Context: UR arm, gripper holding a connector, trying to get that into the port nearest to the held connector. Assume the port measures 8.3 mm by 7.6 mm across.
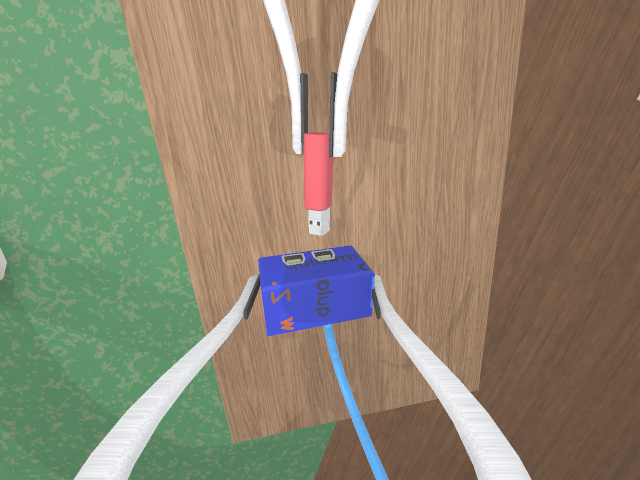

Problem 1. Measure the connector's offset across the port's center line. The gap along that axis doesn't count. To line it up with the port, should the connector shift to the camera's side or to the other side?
the other side

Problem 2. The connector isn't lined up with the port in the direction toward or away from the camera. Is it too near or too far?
Too near

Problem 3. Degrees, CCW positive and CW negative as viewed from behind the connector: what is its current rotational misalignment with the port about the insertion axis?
-37.0°

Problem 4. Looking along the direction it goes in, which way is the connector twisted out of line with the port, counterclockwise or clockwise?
It's twisted 37.0° clockwise out of line.

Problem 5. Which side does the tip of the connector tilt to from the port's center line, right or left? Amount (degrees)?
Left, 2.1°

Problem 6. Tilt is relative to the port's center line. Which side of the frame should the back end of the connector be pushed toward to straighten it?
Left

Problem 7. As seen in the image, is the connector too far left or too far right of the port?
Too far left

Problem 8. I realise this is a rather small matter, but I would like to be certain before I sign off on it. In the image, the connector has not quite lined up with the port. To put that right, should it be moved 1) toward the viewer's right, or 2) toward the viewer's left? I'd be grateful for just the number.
1

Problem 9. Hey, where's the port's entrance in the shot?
[323, 255]

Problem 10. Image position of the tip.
[318, 232]

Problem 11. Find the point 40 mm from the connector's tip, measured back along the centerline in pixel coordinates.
[318, 135]

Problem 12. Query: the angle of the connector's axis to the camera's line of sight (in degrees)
66.0°

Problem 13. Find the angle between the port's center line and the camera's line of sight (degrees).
61.9°

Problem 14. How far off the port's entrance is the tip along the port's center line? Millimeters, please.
12.4 mm

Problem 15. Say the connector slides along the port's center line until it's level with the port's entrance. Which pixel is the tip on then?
[318, 256]

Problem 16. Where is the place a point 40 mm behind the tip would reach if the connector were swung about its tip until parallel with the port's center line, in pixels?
[315, 135]
